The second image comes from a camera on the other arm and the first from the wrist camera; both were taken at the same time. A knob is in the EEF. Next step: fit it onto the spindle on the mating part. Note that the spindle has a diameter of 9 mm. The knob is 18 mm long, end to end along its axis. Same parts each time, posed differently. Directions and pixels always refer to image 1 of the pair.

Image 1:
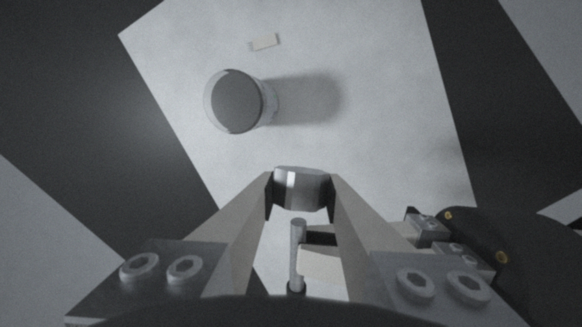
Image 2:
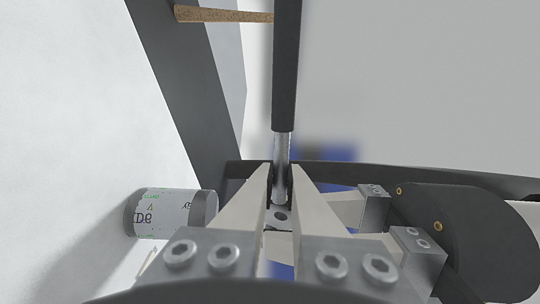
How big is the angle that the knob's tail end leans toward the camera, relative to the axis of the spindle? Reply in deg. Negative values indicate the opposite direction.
-12.1
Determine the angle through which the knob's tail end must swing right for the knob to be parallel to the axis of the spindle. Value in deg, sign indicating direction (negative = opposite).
-4.7
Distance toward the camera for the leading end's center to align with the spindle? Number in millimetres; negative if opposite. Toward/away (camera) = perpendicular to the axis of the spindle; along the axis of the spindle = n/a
-1
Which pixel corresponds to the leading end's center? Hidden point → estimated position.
[297, 203]
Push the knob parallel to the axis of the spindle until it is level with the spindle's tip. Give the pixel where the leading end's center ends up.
[297, 223]
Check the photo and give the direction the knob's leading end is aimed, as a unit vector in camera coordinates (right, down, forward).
[-0.11, 0.99, 0.10]
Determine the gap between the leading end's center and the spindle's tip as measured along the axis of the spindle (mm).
12

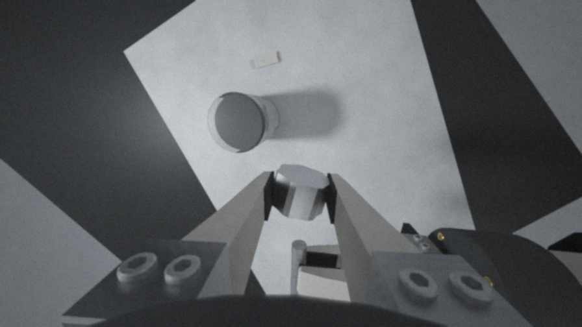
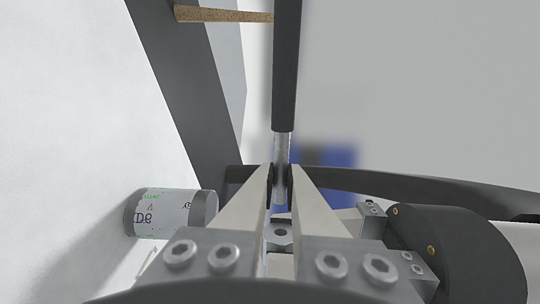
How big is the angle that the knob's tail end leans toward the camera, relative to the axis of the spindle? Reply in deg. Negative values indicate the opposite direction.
0.8
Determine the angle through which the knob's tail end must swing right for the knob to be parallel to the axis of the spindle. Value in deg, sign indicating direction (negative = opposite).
-12.5
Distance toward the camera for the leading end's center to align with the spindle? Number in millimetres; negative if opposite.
-2
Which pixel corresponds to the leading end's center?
[295, 204]
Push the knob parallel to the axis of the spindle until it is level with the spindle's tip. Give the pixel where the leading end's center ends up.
[294, 246]
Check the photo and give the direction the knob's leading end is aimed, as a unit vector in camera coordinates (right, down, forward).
[-0.23, 0.92, 0.31]
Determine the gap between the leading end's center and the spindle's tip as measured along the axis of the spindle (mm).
27

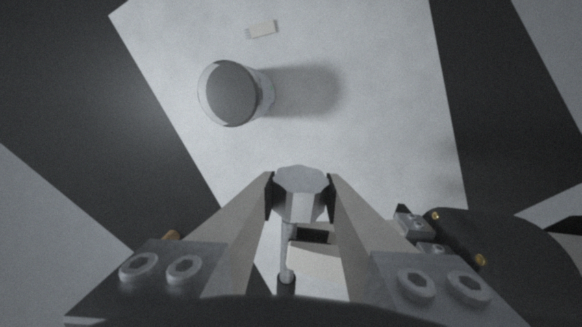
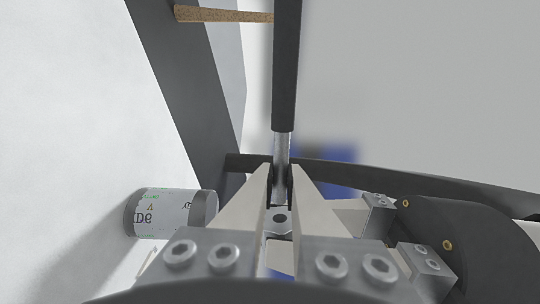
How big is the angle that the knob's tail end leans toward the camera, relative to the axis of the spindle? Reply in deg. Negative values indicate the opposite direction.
5.3
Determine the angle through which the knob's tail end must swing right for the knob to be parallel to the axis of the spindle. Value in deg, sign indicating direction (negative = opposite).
-2.4
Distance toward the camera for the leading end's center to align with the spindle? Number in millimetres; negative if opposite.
-1
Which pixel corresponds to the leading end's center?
[297, 205]
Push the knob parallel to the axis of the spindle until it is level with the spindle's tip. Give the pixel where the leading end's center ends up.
[296, 221]
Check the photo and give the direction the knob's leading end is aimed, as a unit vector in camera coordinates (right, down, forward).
[-0.08, 0.89, 0.45]
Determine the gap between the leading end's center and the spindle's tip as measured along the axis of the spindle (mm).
10
